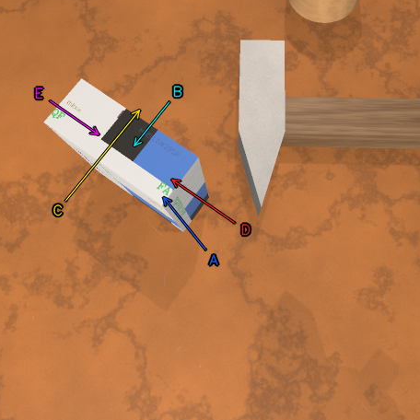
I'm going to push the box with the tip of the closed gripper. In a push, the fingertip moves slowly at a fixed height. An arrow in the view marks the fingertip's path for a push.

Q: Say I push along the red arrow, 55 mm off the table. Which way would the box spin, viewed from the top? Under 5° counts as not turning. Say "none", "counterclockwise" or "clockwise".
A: none
